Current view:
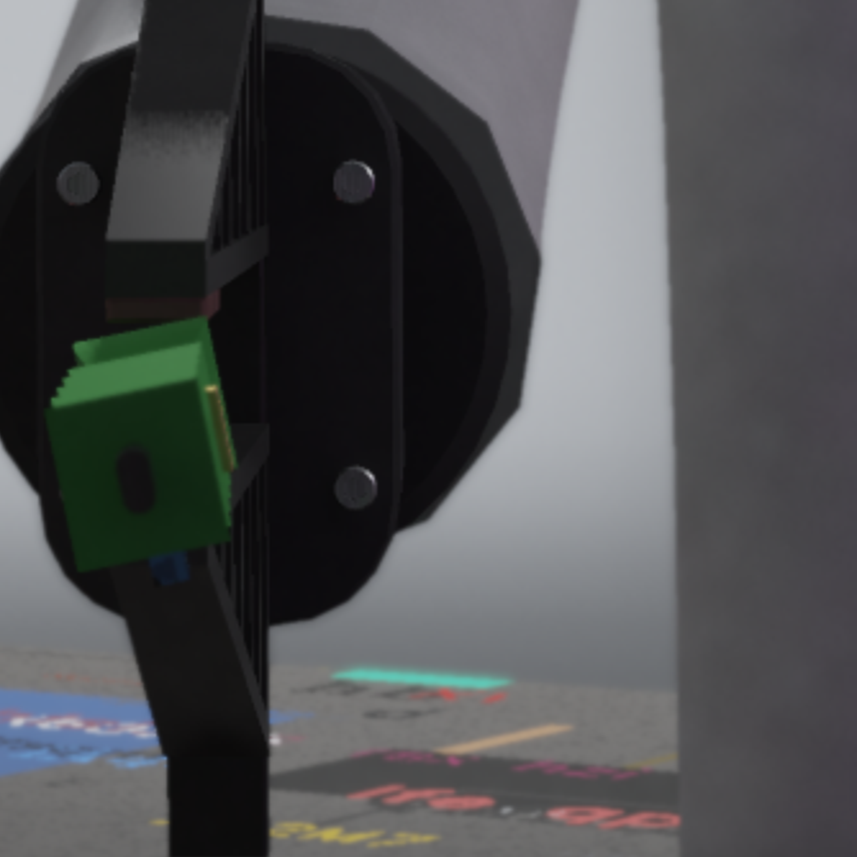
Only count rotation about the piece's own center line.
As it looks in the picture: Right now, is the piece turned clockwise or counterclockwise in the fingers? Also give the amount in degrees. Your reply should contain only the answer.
counterclockwise, 11°
